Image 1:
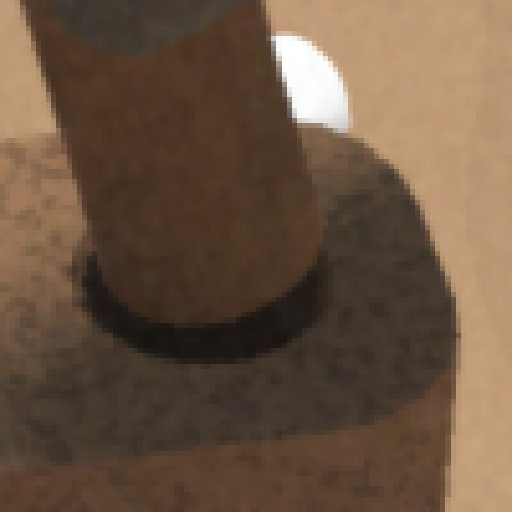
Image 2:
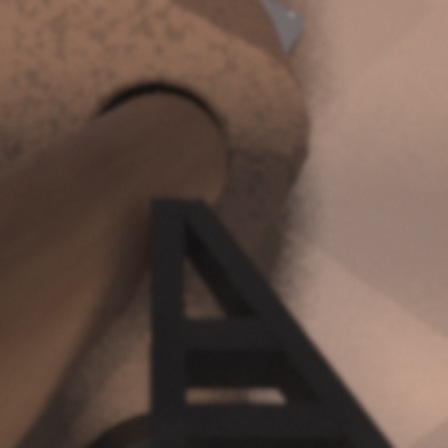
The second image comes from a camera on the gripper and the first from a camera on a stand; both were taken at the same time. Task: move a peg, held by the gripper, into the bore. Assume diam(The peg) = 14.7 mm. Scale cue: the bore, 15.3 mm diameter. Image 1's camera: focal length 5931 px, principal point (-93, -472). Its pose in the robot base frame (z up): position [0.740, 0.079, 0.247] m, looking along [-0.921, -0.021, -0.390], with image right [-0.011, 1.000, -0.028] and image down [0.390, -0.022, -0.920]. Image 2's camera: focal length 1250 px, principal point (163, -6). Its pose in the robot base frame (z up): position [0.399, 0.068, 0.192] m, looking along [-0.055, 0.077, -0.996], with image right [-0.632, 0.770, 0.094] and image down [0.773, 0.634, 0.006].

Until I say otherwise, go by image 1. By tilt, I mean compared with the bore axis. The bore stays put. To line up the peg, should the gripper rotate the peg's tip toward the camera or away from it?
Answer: Rotate the tip 2° toward the camera.
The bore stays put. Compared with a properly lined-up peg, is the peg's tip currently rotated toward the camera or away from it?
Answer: The tip is rotated 2° away from the camera.
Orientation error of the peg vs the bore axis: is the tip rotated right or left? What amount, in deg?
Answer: 14° right
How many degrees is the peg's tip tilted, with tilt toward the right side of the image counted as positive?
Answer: 14°
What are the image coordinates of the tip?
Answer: (215, 255)
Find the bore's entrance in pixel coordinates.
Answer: (200, 275)
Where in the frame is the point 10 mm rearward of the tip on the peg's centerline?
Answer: (182, 141)
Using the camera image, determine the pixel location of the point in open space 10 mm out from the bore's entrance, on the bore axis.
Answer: (206, 157)
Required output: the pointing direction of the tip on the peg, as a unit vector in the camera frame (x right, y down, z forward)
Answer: [0.24, 0.79, 0.56]
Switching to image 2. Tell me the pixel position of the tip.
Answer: (162, 158)
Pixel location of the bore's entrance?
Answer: (156, 149)
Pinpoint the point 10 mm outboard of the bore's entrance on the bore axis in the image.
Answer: (155, 178)
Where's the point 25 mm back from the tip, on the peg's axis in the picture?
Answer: (107, 204)
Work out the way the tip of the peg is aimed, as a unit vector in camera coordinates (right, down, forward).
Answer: [0.20, -0.04, 0.98]
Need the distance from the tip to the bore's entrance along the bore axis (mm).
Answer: 1.7
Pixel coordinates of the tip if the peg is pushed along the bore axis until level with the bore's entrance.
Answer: (162, 154)
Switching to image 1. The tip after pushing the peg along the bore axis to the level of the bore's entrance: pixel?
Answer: (214, 275)
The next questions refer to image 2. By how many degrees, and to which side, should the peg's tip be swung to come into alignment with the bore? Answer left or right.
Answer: 12 degrees, left
